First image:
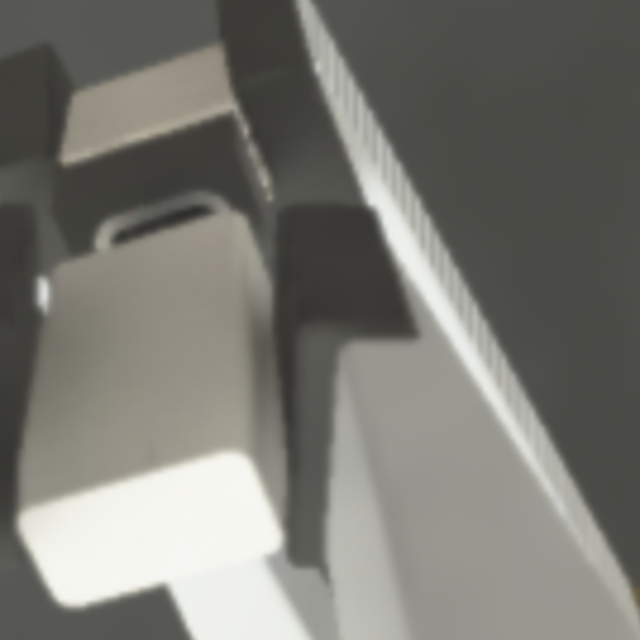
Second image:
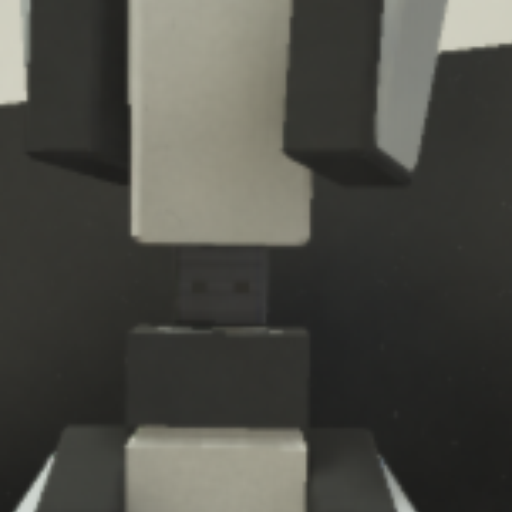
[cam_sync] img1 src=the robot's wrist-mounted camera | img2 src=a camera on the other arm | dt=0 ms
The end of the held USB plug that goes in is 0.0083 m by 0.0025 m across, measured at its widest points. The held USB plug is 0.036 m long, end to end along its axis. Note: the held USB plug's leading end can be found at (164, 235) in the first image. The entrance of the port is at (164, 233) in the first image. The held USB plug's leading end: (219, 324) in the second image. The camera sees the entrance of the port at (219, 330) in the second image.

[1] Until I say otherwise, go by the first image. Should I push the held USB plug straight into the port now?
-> Yes. It's lined up and straight, so guide it straight in.
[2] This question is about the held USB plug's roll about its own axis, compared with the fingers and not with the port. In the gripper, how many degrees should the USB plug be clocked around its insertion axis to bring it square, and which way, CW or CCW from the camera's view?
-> 20.8° CW
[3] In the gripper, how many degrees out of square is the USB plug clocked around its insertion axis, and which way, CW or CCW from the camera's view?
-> 20.8° CCW
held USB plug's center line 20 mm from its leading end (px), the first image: (157, 377)
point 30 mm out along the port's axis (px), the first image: (155, 463)
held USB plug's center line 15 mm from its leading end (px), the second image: (222, 149)
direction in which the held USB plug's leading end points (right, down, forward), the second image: [-0.01, 0.98, 0.17]
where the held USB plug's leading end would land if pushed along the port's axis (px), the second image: (219, 330)
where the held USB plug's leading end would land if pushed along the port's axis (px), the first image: (164, 232)
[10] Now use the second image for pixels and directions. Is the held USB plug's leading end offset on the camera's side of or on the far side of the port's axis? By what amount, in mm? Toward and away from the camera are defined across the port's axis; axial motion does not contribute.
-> 0.0 mm
